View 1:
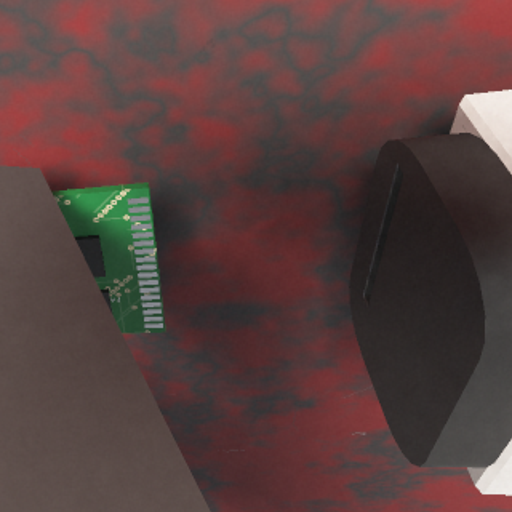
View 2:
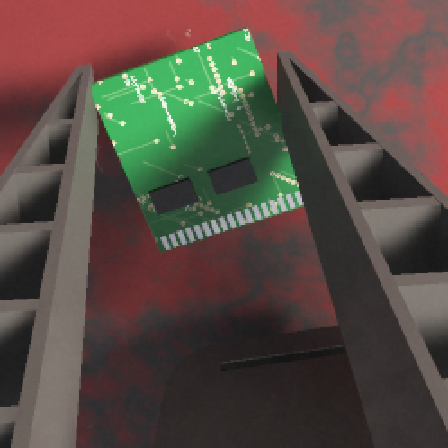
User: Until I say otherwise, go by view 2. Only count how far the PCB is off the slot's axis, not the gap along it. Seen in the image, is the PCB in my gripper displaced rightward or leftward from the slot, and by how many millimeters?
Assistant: Leftward, 1.3 mm
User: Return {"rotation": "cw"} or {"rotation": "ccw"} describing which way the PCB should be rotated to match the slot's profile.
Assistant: {"rotation": "cw"}
